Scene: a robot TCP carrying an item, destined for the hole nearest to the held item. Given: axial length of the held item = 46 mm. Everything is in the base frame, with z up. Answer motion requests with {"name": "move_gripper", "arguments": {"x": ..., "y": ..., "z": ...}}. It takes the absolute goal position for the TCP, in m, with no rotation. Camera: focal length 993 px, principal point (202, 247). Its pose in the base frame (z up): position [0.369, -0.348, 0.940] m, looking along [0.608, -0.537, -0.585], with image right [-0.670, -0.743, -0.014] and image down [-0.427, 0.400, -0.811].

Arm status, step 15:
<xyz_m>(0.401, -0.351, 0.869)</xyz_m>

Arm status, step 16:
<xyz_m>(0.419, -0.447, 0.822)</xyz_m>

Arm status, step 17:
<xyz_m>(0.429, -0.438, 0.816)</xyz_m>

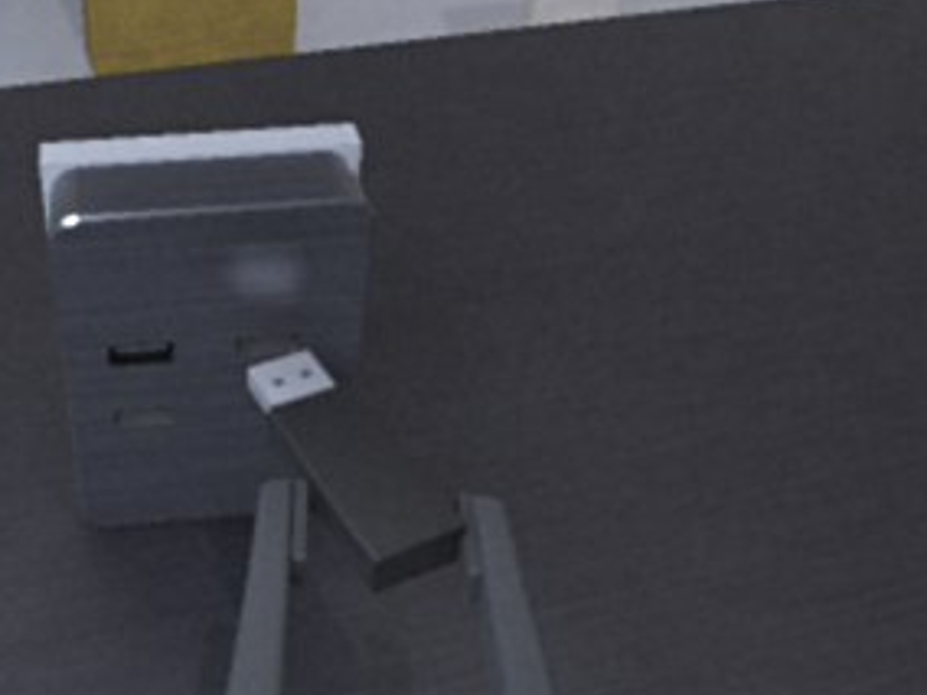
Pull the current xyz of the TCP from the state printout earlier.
(0.429, -0.438, 0.816)
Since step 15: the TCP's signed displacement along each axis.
(0.028, -0.087, -0.053)
